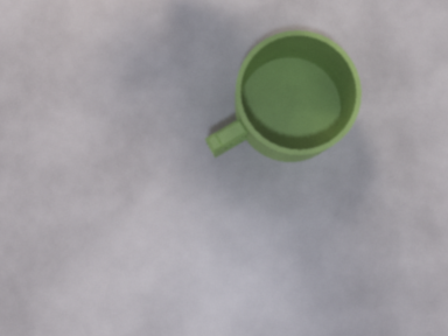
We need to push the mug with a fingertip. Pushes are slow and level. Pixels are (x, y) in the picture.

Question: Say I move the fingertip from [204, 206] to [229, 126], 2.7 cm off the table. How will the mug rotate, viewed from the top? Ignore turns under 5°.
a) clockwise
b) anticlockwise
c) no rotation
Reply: a
